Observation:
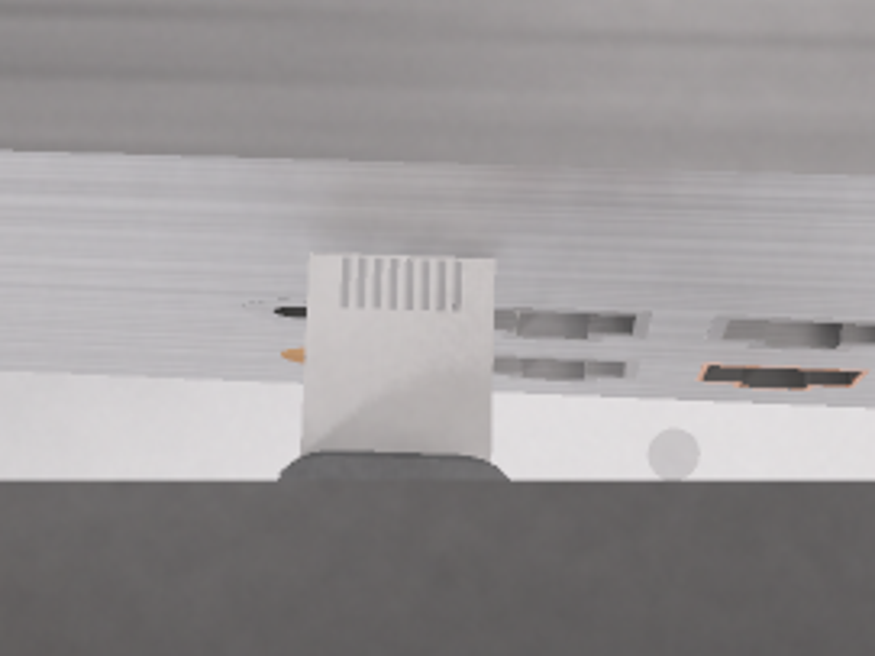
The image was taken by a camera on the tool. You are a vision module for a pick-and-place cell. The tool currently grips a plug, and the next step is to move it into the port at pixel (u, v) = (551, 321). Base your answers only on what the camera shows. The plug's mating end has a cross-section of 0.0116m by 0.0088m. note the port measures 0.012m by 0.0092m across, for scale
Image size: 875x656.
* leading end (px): (400, 280)
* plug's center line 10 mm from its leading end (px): (396, 423)
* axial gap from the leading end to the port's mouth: 1.3 mm
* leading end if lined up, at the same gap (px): (550, 339)
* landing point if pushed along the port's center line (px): (401, 260)
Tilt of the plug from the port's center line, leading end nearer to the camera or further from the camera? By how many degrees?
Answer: further, 19°
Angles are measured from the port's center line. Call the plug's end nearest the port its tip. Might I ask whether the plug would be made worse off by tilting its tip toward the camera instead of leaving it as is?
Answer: No
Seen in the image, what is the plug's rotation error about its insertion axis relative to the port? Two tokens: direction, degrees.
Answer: clockwise 6
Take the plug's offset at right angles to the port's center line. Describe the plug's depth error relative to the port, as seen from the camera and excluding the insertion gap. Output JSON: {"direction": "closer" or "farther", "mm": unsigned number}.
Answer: {"direction": "closer", "mm": 16.7}
